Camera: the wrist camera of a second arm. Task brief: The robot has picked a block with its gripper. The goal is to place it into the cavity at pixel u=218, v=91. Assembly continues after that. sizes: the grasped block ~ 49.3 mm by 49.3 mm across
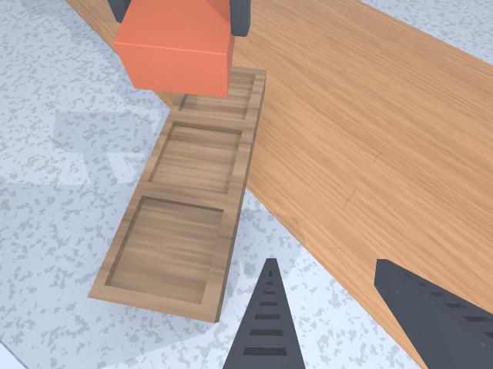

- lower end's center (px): (188, 60)
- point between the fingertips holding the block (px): (183, 25)
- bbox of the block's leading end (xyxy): [134, 28, 235, 98]
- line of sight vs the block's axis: 50°
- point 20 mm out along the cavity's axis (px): (216, 68)
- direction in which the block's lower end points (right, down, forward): [-0.06, 0.41, 0.91]
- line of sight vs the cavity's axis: 49°
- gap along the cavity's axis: 43.1 mm

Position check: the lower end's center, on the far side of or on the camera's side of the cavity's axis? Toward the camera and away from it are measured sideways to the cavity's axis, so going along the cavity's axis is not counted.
camera's side

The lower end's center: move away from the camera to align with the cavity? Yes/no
yes

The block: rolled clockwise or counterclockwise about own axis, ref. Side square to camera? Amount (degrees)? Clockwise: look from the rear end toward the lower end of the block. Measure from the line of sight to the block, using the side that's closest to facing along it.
17° clockwise

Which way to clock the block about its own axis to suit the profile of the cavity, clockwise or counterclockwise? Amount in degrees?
6° clockwise

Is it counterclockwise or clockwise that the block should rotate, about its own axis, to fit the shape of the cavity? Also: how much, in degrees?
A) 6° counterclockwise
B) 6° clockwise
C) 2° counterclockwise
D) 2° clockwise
B

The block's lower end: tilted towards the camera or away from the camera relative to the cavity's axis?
away

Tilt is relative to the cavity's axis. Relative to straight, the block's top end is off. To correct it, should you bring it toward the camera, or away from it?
away

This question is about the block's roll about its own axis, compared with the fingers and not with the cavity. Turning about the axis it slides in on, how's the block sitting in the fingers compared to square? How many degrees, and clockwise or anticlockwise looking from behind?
6 degrees anticlockwise

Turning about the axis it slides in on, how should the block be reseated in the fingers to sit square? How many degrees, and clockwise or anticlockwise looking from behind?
6 degrees clockwise

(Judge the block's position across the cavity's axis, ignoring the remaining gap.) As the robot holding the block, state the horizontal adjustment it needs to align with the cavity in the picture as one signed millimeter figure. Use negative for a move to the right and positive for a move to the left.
-16.3 mm

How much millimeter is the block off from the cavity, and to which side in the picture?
16.3 mm to the left
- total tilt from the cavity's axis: 6°
